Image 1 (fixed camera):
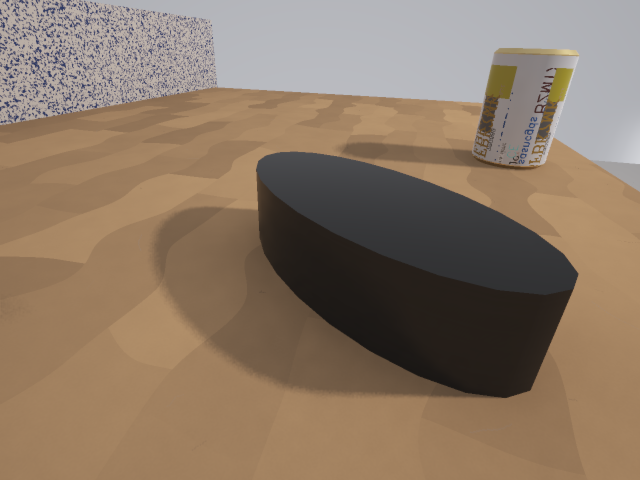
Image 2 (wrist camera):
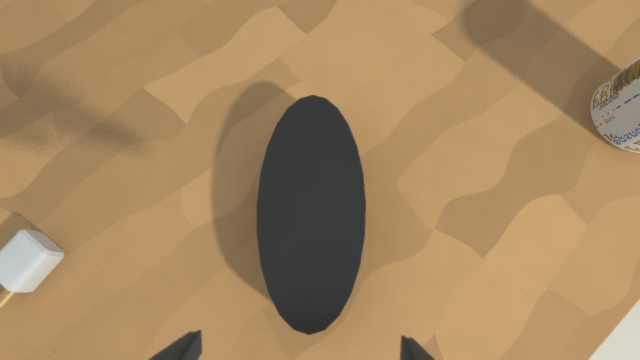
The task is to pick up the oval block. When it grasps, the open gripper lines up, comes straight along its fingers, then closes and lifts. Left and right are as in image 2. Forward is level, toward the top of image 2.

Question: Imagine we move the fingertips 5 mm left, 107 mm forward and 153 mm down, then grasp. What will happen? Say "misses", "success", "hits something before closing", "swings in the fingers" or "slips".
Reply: hits something before closing

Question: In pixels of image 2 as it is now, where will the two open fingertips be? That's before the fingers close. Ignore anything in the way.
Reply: [268, 180] and [352, 182]
